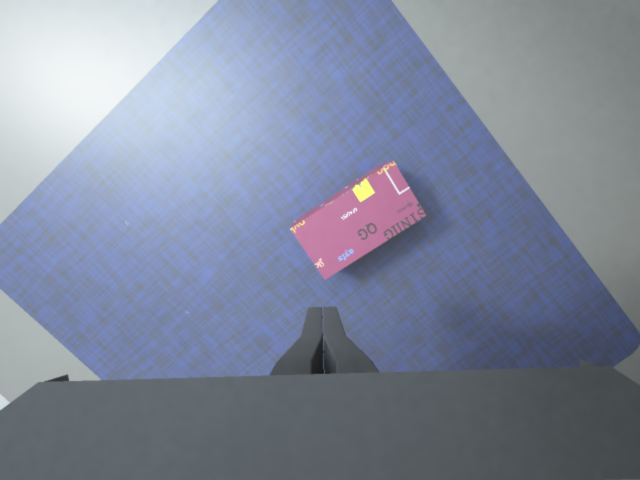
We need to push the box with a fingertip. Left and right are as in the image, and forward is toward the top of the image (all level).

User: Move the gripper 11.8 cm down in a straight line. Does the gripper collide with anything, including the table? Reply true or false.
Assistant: true
